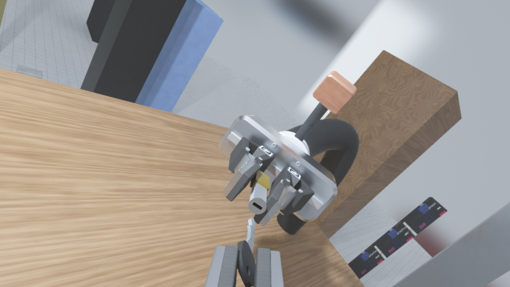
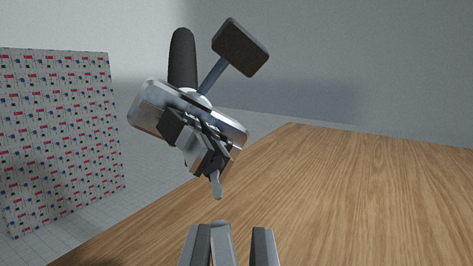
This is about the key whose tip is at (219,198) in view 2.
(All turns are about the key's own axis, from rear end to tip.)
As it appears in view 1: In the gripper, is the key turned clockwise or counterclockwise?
Counterclockwise
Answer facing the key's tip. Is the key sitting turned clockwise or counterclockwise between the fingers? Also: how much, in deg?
Clockwise, 25.1 degrees
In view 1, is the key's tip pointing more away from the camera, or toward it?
Away
